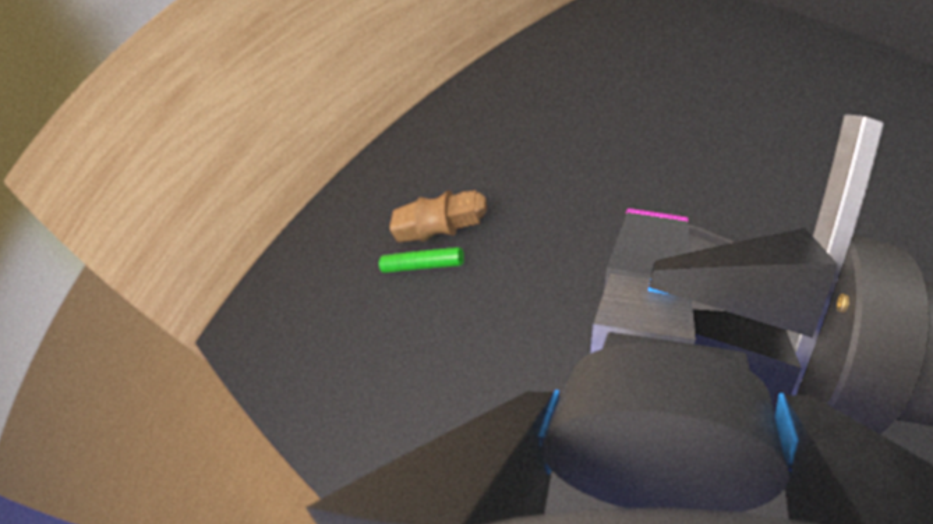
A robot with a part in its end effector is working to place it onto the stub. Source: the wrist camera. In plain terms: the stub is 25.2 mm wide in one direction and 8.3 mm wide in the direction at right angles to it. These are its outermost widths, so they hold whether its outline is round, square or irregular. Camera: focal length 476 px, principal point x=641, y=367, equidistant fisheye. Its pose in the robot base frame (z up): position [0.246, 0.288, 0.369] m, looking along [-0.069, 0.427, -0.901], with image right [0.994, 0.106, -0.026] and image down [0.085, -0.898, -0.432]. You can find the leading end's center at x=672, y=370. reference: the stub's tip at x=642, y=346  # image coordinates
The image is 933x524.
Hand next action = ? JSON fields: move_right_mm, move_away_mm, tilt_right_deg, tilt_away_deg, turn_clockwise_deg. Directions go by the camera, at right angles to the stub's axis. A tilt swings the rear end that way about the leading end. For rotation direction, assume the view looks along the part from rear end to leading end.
{"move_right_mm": -7.7, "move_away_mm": -0.6, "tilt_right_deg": 2, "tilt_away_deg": 2, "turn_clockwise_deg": 1}
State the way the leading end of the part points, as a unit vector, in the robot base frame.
[-0.01, 0.83, -0.56]
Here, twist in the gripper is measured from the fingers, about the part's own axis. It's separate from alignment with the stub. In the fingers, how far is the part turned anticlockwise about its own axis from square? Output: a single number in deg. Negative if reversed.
-8
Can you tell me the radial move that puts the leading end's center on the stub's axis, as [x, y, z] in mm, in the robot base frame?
[-7.6, 0.0, 0.7]
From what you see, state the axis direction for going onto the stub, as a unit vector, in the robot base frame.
[-0.05, 0.84, -0.54]
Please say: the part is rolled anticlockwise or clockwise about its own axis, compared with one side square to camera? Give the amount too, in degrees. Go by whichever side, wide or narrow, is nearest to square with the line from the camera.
6 degrees clockwise
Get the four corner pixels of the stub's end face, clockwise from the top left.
x=593, y=324, x=695, y=339, x=688, y=367, x=590, y=352
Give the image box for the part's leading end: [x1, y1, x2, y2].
[601, 330, 747, 407]
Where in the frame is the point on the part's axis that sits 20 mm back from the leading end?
x=669, y=421
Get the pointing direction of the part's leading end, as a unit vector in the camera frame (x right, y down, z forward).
[0.09, -0.50, 0.86]
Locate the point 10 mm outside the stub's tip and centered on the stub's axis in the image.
x=639, y=367
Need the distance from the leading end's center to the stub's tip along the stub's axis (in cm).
0.95
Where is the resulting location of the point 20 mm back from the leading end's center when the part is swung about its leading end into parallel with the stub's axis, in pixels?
x=672, y=423
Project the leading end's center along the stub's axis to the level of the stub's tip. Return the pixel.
x=672, y=350
